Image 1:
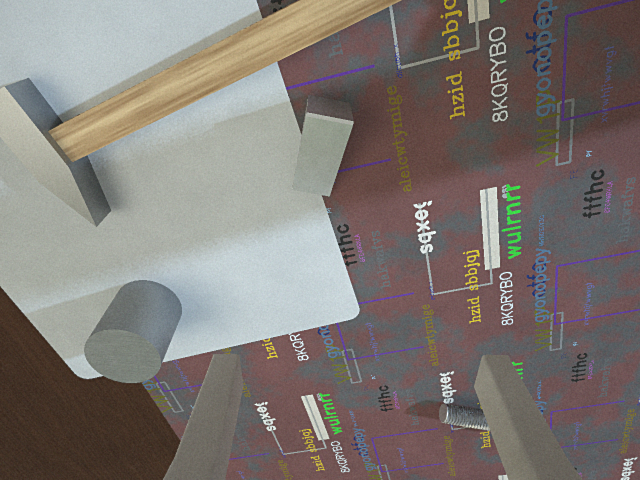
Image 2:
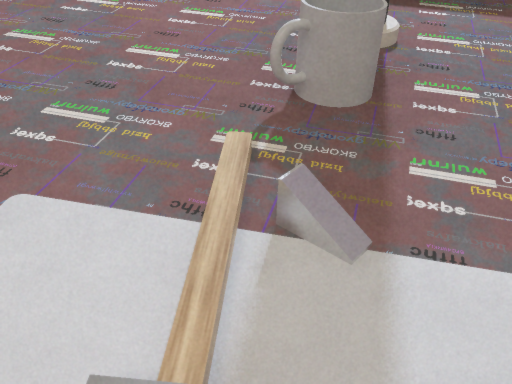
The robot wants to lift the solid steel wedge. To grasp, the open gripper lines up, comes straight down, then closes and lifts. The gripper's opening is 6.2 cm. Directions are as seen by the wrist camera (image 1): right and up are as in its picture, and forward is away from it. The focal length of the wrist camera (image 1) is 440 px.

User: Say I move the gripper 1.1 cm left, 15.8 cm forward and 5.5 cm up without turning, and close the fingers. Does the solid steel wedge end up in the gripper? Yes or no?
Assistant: No
